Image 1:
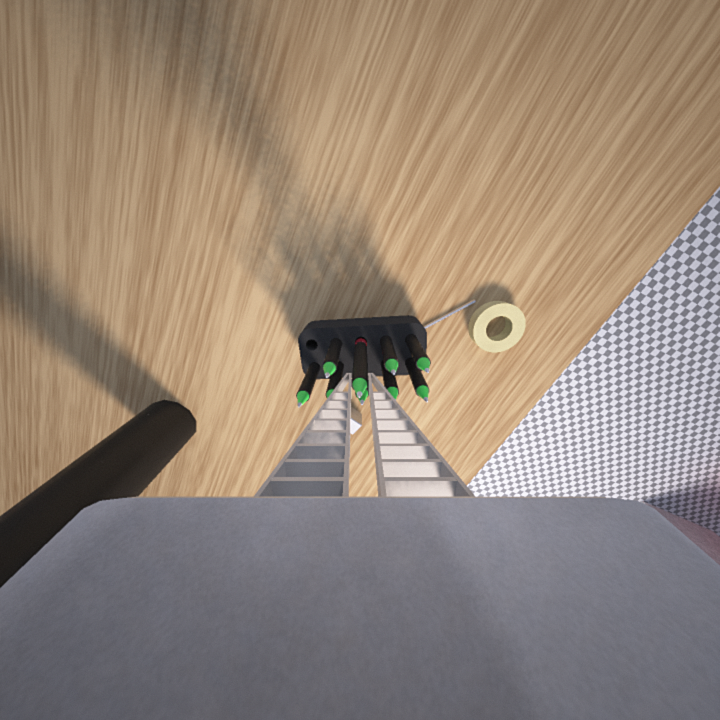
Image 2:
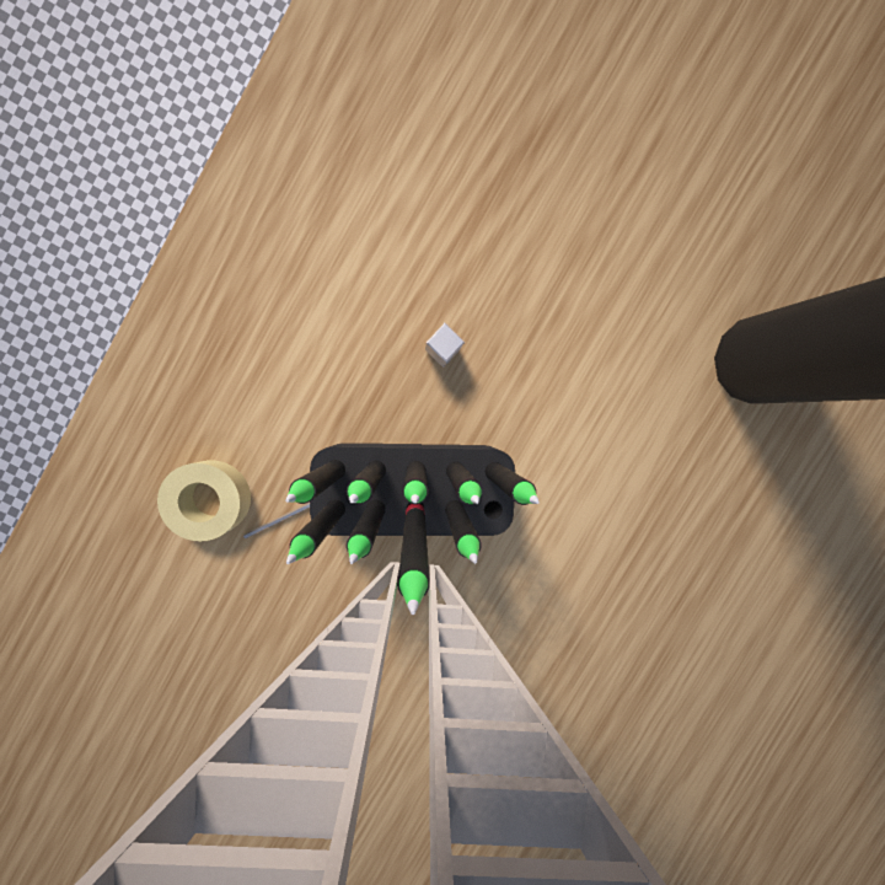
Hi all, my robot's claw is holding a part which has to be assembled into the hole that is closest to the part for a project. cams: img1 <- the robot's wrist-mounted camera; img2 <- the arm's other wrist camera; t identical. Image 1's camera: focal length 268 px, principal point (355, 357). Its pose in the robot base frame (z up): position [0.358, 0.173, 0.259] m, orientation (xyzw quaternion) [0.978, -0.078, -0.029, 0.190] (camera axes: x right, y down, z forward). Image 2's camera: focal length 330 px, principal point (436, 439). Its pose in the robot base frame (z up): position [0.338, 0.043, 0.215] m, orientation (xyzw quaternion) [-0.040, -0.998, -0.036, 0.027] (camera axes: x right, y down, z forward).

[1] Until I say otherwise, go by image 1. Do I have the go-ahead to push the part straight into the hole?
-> Yes. It's lined up and straight, so guide it straight in.
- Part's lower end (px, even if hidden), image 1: (360, 343)
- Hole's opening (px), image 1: (360, 342)
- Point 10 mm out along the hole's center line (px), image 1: (360, 346)
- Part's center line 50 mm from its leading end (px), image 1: (360, 366)
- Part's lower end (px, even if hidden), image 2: (415, 512)
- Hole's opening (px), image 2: (415, 509)
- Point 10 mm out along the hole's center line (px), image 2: (415, 514)
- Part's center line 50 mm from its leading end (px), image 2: (414, 548)
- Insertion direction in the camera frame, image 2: [-0.06, -0.07, 1.00]
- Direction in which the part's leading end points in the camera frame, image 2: [-0.06, -0.08, 1.00]
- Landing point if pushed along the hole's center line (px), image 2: (415, 509)
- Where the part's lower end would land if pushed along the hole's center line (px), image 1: (360, 342)
